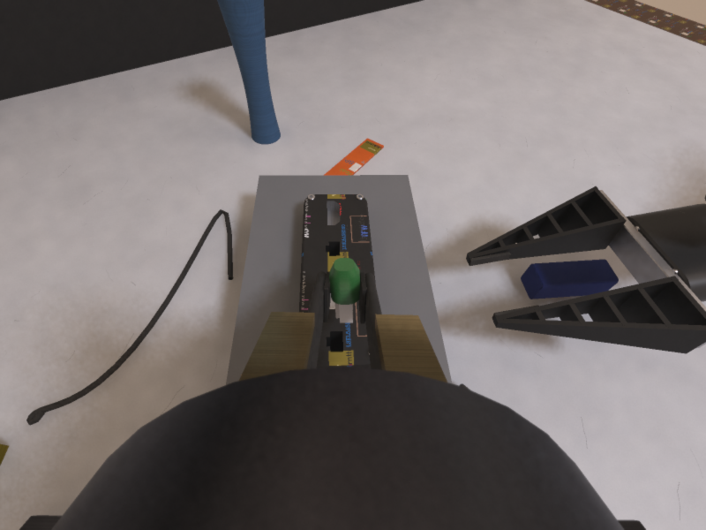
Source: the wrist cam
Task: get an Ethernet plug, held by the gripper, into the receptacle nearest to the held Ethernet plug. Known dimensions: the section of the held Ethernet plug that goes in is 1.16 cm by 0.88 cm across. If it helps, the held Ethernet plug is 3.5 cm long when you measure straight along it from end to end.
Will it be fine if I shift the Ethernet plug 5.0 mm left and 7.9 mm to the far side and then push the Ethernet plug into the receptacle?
Not yet. That move goes the wrong way. Tilt the Ethernet plug's top 4° right and 15° to the near side, pivoting on its tip. Turn it 3° counterclockwise, as seen from its top. Move the Ethernet plug 5.0 mm left and 7.9 mm to the near side. Then push it straight in.
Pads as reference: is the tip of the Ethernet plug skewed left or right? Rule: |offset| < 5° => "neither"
neither
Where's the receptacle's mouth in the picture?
(336, 341)
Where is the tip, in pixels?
(346, 314)
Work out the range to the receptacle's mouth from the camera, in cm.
19.6 cm
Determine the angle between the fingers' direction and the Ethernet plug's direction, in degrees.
68
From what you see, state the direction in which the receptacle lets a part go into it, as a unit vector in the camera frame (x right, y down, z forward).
[-0.04, 0.58, 0.82]
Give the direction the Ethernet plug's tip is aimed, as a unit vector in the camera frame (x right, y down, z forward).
[0.02, 0.76, 0.64]
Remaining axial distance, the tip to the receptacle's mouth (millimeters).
16.8 mm
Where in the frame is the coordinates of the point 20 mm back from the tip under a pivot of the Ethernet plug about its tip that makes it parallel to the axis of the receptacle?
(347, 295)
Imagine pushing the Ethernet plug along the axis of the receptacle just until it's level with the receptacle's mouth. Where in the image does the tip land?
(345, 328)
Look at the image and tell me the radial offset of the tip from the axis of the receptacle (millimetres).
9.4
